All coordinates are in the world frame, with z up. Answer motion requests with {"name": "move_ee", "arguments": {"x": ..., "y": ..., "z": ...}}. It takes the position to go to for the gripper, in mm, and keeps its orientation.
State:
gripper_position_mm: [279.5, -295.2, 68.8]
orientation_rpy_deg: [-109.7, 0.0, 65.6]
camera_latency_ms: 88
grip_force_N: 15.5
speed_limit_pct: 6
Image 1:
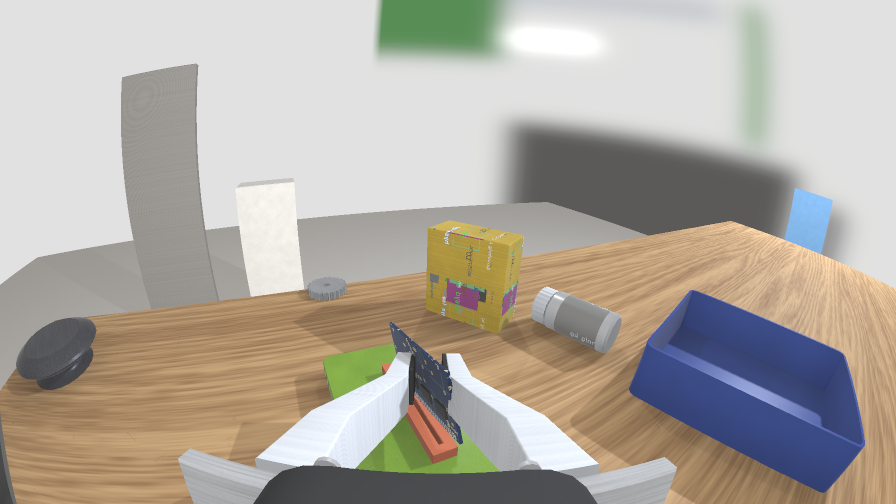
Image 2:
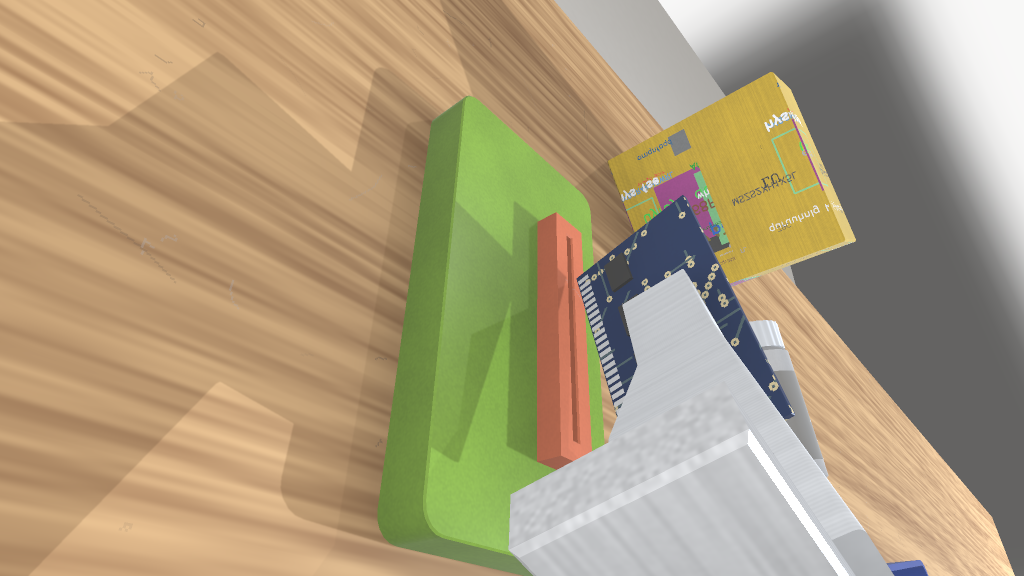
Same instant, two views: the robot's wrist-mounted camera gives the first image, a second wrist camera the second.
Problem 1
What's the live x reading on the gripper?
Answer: 279.5 mm
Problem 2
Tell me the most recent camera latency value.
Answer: 88 ms
